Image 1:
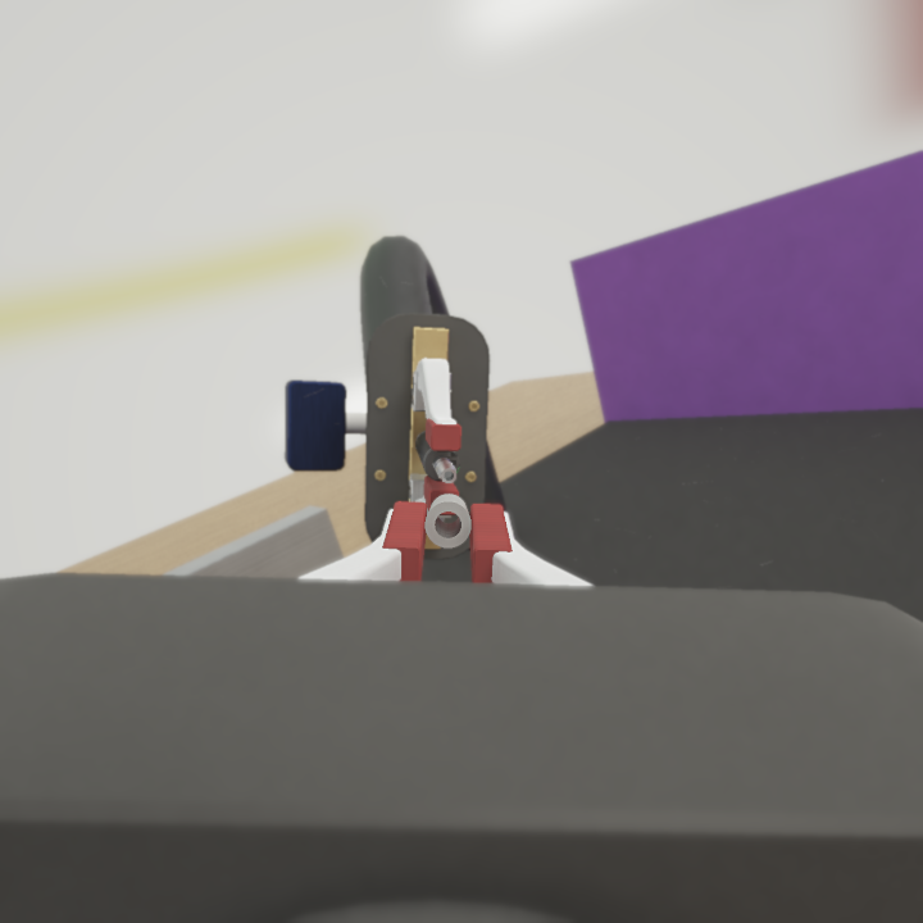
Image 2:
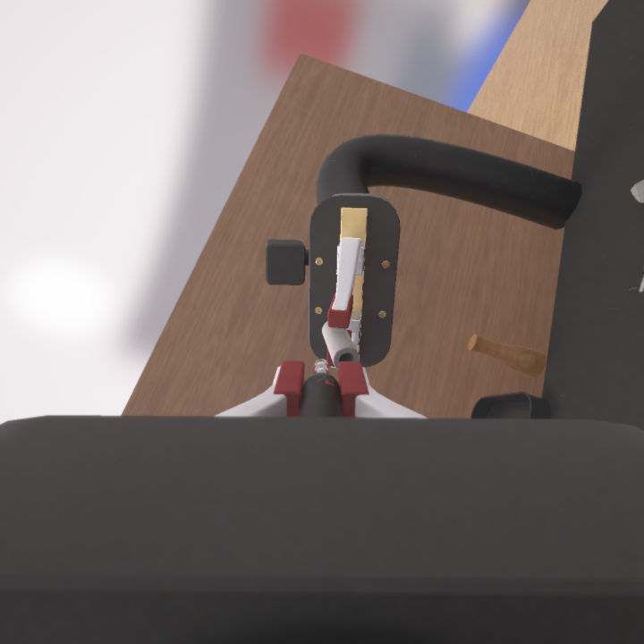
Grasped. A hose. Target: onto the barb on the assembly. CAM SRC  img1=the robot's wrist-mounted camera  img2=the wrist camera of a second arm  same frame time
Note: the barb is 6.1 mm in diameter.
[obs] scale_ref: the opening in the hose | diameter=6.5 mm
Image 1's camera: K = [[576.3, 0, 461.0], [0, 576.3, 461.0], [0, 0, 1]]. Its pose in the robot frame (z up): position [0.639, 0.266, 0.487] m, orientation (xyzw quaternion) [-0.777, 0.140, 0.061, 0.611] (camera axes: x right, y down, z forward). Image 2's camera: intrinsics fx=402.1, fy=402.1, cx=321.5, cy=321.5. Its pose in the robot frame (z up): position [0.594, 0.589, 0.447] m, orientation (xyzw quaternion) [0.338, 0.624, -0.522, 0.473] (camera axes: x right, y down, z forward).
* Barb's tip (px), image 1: (448, 475)
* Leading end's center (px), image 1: (448, 512)
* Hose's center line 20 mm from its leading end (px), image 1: (448, 519)
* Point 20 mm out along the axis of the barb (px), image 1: (456, 488)
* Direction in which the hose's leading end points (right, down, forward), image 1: [-0.02, 0.00, 1.00]
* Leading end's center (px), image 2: (346, 359)
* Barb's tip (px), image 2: (321, 363)
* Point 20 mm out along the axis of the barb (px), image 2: (321, 348)
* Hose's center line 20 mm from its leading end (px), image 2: (338, 340)
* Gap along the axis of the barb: 4.5 mm
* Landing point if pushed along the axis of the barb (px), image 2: (347, 363)
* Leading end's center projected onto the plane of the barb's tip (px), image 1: (447, 509)
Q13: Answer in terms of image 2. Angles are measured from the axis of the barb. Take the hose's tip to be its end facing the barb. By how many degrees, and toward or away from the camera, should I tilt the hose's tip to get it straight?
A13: 7 degrees, toward the camera.
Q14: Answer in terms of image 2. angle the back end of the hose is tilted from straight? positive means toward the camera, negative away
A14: +7°
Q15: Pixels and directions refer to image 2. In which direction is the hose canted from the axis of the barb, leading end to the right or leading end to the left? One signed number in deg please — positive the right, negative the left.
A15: 7
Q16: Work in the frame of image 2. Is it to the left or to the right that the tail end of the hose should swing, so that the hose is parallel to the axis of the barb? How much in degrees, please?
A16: 7° right
